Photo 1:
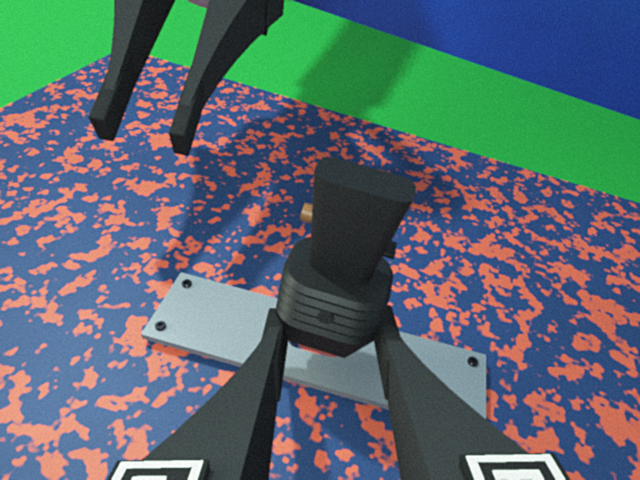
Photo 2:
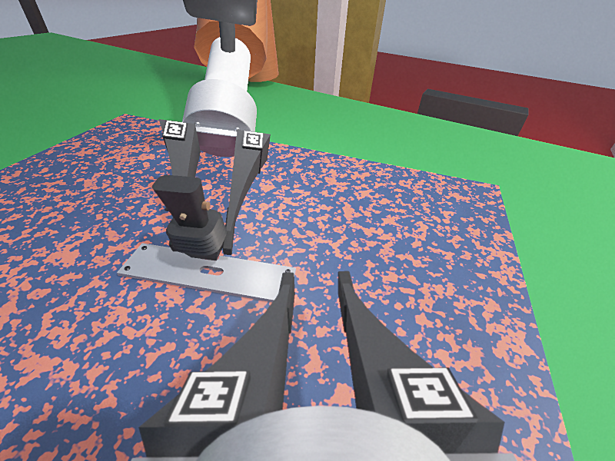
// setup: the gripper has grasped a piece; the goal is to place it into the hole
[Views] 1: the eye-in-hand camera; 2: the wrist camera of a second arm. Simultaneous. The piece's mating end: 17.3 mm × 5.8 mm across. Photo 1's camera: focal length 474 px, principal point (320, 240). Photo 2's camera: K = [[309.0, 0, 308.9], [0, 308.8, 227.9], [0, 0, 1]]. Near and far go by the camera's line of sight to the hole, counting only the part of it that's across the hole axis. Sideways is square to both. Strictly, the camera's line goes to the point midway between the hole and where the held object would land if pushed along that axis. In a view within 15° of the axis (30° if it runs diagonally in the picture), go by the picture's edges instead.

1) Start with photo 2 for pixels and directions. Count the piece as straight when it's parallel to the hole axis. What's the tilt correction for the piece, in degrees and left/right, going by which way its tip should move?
7° left
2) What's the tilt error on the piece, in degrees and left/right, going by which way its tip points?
7° right
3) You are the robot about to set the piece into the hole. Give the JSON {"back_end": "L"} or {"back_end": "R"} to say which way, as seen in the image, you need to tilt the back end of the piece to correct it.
{"back_end": "R"}
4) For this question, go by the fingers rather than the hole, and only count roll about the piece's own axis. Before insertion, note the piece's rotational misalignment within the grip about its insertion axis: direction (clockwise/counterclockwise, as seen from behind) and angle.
Clockwise, 13°
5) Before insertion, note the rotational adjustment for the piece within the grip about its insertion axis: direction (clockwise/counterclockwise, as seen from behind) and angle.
Counterclockwise, 13°
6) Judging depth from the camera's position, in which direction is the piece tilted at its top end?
Toward the camera's position
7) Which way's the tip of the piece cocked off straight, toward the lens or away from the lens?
Away
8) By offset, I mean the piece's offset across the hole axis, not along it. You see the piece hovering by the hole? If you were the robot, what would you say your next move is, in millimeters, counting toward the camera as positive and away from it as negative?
+7 mm
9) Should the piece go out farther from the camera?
No
